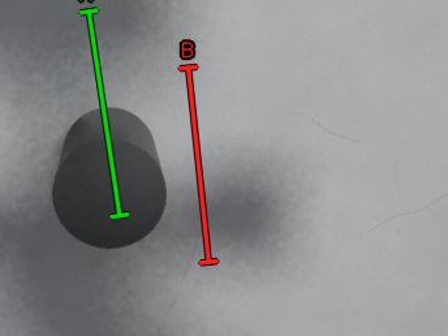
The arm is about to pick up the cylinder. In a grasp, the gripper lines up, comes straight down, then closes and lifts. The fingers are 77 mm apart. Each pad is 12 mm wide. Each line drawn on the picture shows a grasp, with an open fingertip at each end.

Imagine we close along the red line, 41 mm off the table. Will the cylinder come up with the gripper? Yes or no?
No
